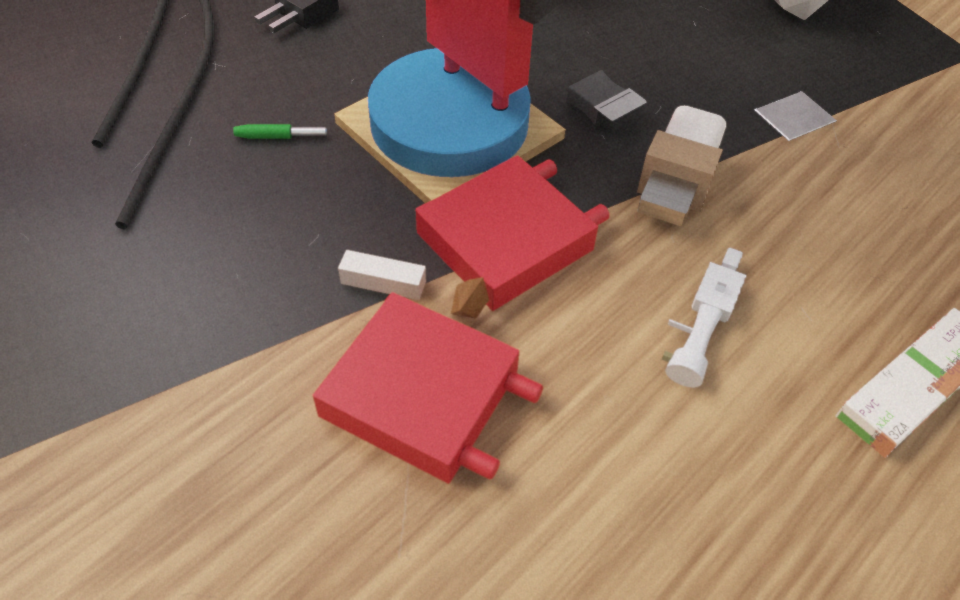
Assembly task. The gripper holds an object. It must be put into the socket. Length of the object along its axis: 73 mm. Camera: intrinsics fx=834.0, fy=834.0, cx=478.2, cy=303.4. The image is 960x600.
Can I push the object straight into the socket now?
Yes. It's lined up and straight, so guide it straight in.

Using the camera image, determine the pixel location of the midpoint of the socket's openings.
(475, 86)

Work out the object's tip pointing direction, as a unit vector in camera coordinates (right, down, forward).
[-0.02, 0.60, 0.80]

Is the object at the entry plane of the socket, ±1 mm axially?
Yes

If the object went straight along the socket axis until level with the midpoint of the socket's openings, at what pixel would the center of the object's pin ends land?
(475, 86)

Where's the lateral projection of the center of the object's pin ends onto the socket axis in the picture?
(475, 86)
